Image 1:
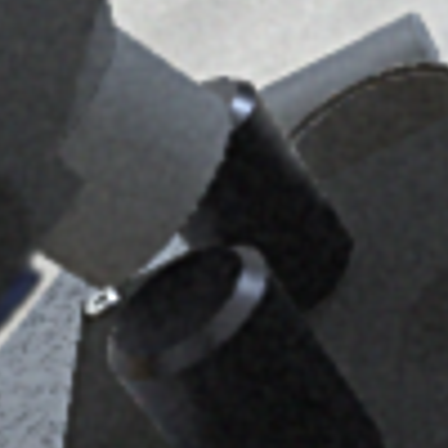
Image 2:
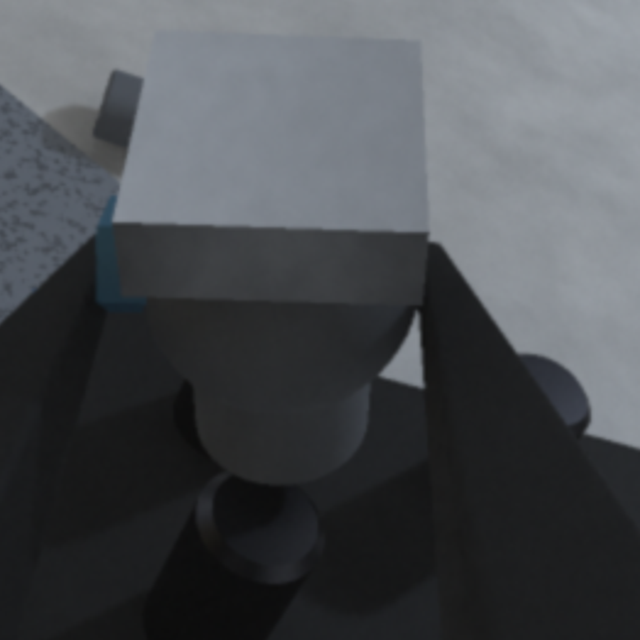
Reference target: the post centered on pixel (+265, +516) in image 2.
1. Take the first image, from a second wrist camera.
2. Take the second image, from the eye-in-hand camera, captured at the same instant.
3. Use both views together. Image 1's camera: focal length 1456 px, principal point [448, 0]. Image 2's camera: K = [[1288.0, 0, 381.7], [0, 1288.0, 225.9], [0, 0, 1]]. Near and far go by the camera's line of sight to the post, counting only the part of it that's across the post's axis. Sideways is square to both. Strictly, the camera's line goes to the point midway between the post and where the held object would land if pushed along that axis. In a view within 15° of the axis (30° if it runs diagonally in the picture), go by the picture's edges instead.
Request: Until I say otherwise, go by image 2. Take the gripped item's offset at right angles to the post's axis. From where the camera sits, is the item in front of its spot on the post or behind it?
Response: behind

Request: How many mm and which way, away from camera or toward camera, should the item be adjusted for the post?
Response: 16 mm toward the camera.

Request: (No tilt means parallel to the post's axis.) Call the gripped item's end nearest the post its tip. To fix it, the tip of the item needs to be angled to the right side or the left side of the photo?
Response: It needs to be angled to the left side.

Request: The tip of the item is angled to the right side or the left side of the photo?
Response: It is angled to the right side.

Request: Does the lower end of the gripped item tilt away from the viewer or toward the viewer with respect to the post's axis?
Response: Away

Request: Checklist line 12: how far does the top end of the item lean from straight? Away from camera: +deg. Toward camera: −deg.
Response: -9°

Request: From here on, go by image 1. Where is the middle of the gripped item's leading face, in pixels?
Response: [159, 192]

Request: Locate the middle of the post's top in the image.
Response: [177, 299]

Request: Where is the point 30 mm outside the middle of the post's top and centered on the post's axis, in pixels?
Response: [42, 114]

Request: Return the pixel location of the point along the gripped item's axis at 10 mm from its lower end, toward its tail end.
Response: [98, 152]

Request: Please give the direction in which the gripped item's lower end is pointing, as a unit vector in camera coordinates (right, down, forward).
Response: [0.71, 0.57, 0.41]

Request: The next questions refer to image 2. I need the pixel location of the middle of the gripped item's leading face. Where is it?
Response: [282, 415]

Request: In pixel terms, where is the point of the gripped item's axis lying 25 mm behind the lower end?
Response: [281, 315]

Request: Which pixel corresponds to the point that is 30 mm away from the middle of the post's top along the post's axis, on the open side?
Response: [331, 403]

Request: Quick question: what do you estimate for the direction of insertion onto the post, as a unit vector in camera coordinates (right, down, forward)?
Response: [-0.39, 0.70, 0.60]

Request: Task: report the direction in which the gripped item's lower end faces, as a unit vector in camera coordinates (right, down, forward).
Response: [-0.05, 0.73, 0.68]

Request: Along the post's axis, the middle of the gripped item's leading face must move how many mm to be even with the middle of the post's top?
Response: 6 mm

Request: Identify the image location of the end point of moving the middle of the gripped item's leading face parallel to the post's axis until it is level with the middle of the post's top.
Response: [271, 435]

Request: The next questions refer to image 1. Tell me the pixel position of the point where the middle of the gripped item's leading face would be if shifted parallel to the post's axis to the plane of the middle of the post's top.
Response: [181, 223]
